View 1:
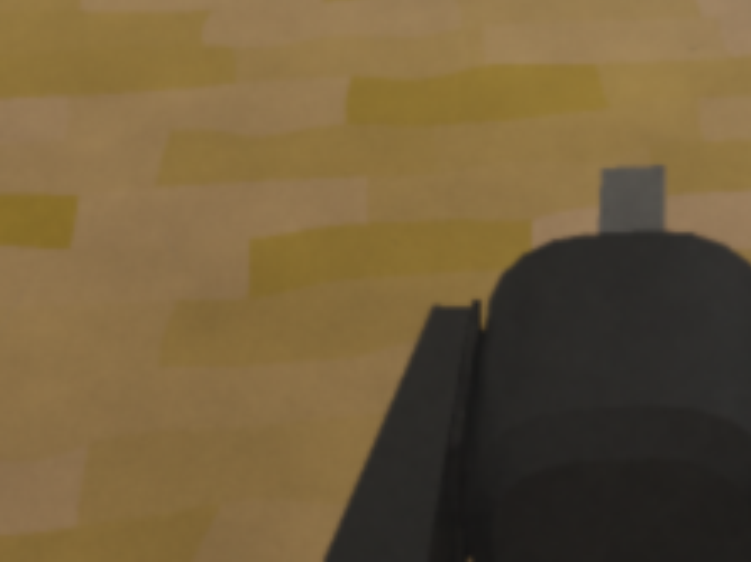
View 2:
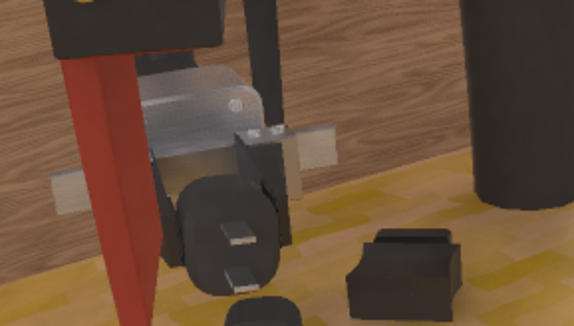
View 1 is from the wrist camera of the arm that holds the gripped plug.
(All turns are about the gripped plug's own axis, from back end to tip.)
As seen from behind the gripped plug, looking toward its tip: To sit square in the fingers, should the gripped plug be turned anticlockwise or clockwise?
clockwise
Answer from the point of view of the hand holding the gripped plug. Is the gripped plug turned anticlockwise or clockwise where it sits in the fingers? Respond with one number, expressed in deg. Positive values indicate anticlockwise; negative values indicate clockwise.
4.2
